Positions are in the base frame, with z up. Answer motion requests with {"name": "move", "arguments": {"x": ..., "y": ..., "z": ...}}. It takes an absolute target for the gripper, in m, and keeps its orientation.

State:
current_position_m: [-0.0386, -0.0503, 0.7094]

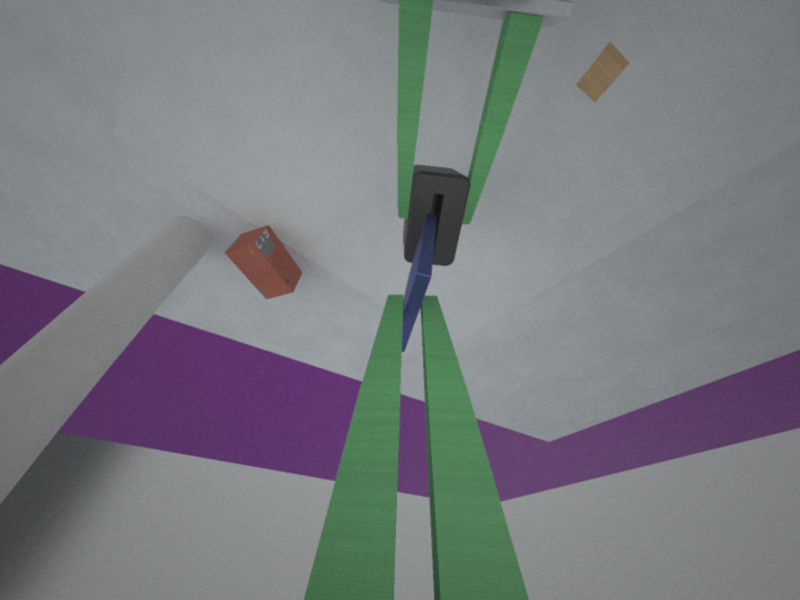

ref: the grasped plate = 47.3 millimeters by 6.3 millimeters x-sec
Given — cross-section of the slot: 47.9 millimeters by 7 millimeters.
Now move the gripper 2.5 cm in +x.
{"name": "move", "arguments": {"x": -0.0136, "y": -0.0503, "z": 0.7094}}
